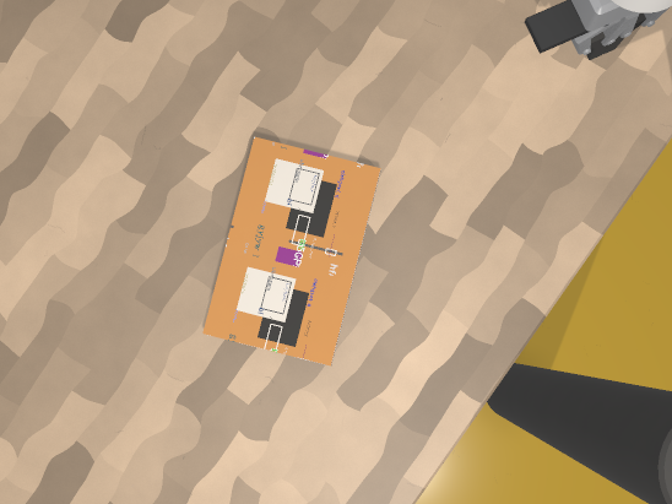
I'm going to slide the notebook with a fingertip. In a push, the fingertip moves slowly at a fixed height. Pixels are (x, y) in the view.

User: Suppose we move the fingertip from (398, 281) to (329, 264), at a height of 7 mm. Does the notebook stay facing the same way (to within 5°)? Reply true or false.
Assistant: true
